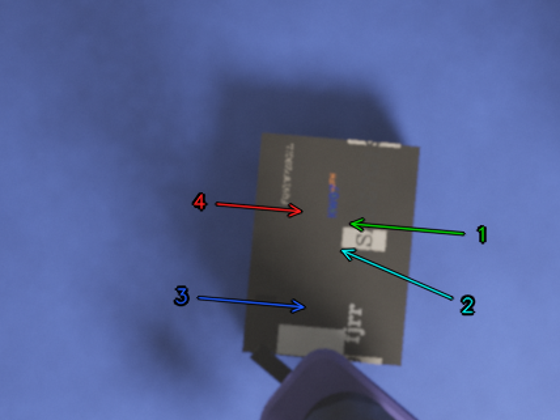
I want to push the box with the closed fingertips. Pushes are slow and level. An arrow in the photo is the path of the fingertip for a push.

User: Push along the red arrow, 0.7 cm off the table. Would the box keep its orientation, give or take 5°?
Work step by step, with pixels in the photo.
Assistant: The push goes from (217, 204) to (300, 211).
In the photo, it goes mostly right.
The center of mass is at (331, 249).
The push's line passes above the center of mass.
Pushing right, above the center of mass, turns it clockwise.
Answer: No
